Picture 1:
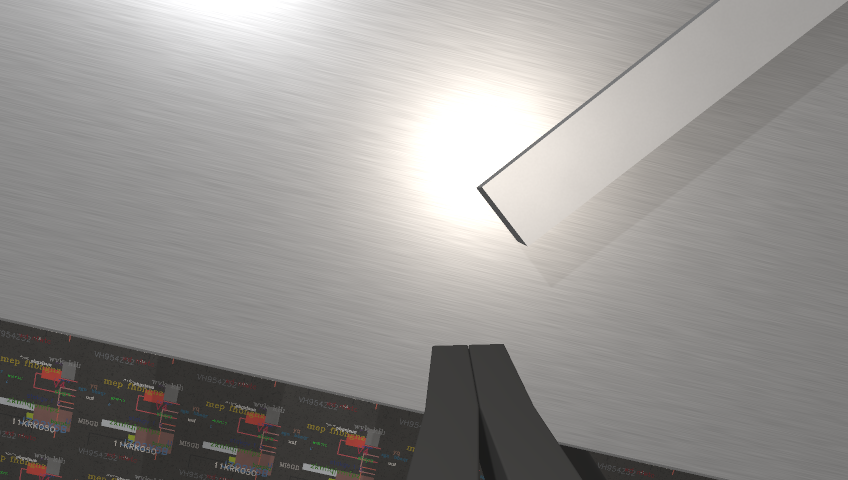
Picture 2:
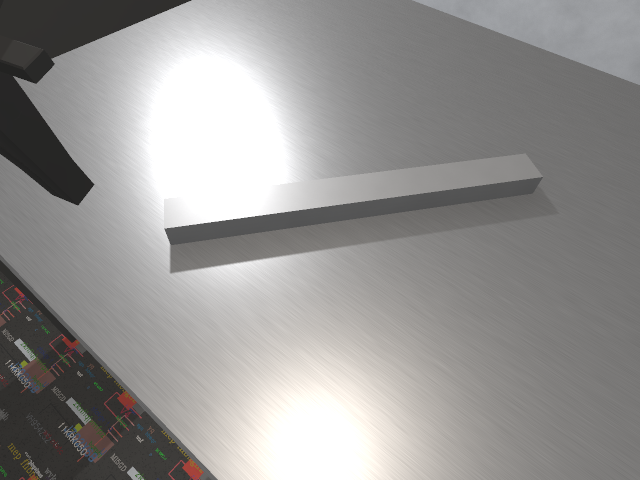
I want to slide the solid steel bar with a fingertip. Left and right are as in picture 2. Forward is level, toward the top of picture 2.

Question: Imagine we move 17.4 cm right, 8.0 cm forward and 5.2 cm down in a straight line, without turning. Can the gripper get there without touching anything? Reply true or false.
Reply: false
